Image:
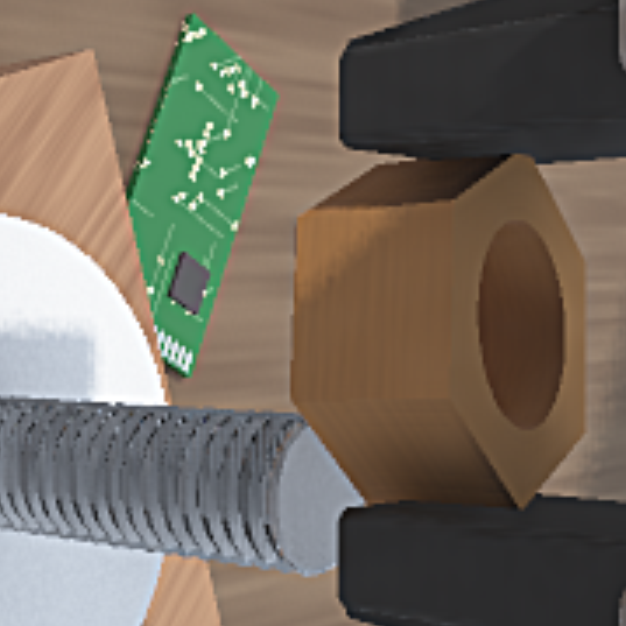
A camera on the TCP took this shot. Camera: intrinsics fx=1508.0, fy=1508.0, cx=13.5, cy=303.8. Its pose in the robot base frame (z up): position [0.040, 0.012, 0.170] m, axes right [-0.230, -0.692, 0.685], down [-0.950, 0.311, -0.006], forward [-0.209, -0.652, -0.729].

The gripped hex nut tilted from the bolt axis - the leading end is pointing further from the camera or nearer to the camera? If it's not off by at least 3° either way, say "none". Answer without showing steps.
nearer
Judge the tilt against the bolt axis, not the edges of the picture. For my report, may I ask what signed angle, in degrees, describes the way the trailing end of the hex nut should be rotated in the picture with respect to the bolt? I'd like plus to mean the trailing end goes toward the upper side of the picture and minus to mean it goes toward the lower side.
-3.3°
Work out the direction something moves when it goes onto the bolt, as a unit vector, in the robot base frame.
[0.00, 0.00, -1.00]
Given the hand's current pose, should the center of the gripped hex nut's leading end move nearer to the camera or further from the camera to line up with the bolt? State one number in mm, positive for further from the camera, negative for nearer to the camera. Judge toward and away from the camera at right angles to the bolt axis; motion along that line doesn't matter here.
+13.3
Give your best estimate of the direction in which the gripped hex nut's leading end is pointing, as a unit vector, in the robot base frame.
[-0.02, 0.10, -0.99]
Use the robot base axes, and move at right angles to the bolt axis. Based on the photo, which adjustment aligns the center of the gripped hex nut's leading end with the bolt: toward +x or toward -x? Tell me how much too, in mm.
-x, 19.1 mm
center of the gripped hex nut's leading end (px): [369, 332]
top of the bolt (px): [323, 495]
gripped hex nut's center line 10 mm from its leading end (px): [481, 326]
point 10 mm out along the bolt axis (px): [412, 504]
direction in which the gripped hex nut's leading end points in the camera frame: [-0.75, 0.06, 0.66]
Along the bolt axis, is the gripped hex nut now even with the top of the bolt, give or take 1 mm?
no
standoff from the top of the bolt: 13.4 mm
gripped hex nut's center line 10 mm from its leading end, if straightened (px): [475, 333]
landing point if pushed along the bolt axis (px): [245, 331]
